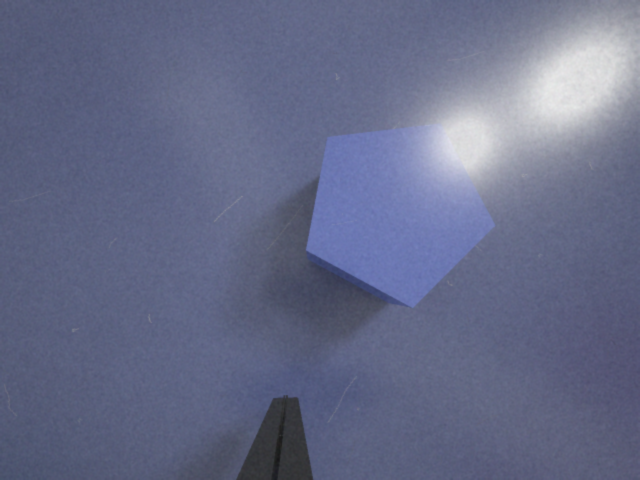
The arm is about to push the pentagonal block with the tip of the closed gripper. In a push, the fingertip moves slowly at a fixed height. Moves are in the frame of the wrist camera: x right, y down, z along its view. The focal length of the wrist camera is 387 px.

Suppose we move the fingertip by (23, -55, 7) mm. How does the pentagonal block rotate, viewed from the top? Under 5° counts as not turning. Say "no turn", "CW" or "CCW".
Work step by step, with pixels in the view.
The push goes from (286, 408) to (350, 249).
In the view, it goes mostly up.
The center of mass is at (385, 217).
The push's line passes left of the center of mass.
Pushing up, left of the center of mass, turns it clockwise.
Answer: CW
